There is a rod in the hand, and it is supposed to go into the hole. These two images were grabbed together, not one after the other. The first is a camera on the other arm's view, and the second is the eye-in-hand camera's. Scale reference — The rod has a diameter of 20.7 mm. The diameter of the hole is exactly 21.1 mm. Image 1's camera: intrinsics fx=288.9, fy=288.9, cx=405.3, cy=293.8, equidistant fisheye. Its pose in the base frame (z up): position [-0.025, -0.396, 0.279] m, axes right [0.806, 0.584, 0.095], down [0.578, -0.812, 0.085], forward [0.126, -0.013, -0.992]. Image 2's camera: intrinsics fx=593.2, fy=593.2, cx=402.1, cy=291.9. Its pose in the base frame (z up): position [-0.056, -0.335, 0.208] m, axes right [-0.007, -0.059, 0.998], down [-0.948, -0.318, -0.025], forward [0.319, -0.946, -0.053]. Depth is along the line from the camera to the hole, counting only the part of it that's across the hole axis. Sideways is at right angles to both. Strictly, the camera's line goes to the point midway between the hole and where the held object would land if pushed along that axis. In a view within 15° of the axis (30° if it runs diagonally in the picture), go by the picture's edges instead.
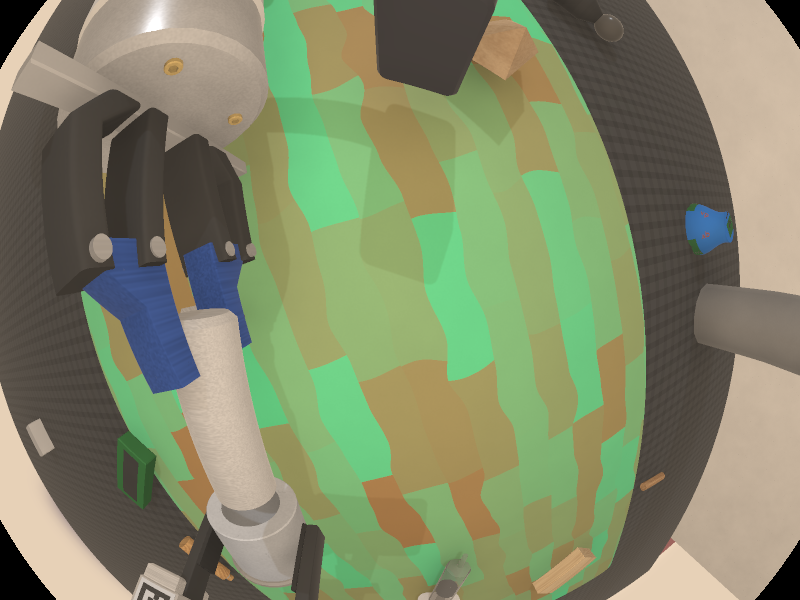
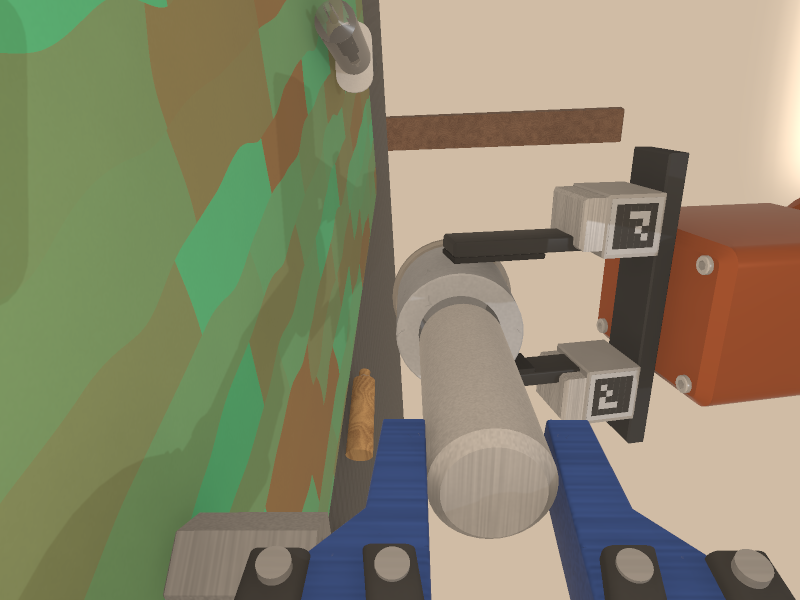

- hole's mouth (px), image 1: (250, 503)
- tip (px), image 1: (247, 492)
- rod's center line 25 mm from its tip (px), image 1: (224, 429)
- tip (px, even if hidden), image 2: (461, 340)
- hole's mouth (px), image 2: (459, 334)
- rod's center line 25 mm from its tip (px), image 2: (471, 389)
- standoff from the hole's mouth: 5.6 mm
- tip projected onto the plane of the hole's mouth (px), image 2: (459, 331)
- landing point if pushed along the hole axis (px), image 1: (252, 503)
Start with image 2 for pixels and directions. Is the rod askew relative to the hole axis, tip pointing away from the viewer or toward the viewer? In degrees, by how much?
0 degrees
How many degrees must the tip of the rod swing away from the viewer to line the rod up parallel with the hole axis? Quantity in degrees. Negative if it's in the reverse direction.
0
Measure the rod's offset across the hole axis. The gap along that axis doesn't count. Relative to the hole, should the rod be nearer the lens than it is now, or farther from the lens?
Farther
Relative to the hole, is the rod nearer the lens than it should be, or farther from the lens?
Nearer
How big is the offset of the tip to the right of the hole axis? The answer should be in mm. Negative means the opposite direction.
0.0
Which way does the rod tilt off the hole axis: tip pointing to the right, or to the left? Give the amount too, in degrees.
0 degrees
